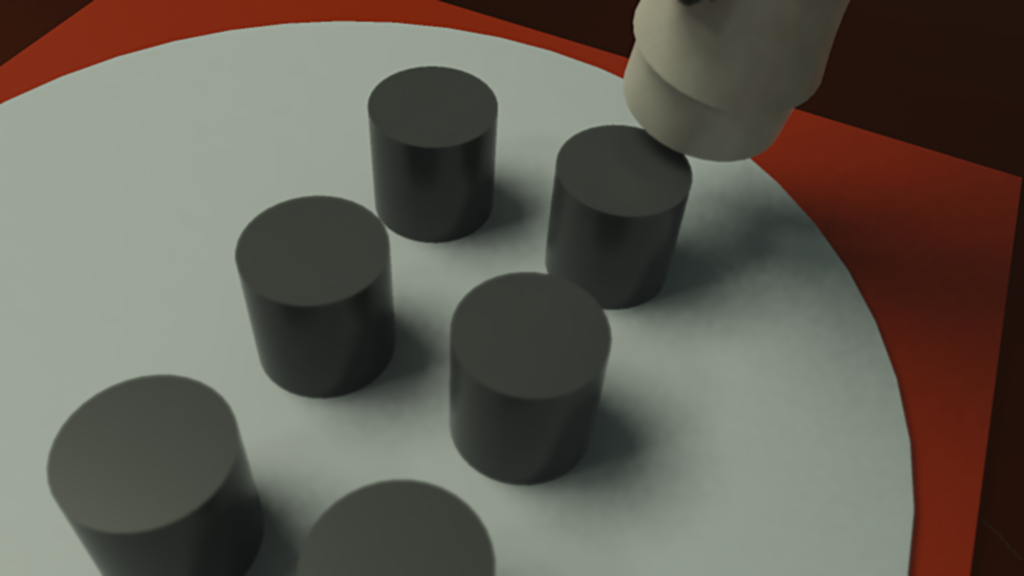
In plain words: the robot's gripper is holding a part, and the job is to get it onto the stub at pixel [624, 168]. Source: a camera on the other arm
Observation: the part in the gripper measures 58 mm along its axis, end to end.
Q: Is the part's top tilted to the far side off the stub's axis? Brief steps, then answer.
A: Lower end at (702, 100)
20 mm back along its center line: (739, 19)
If it were straight, that would be at (725, 9)
The difference has a component of 6.0 px to the near side
At about 3.04 px/mm, that's 6.0 / 3.04 = 2.0 mm
Its top leans asin(2.0 / 20) = 6° that way, so its lower end points to the far side
So: no

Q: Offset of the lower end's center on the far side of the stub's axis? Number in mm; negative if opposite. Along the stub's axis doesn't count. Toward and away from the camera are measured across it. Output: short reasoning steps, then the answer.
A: Lower end at (702, 100), stub at (624, 168)
Gap along the axis ≈ 5.3 mm
Pushed straight on, it lands at (697, 121)
Its miss has a component of 60.5 px to the far side
Scale that way ≈ 3.3 px/mm
Offset = 60.5 / 3.3 = 18.3 mm
So: 18.3

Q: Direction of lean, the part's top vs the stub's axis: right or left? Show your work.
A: Lower end at (702, 100)
20 mm back along its center line: (739, 19)
If it were straight, that would be at (725, 9)
The difference has a component of 15.4 px right
At about 5.69 px/mm, that's 15.4 / 5.69 = 2.7 mm
Its top leans asin(2.7 / 20) = 8° that way, so its lower end points left
So: right
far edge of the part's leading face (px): (713, 48)
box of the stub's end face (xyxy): [555, 124, 692, 216]
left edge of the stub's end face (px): (557, 154)
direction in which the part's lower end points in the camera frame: [-0.16, 0.55, 0.82]
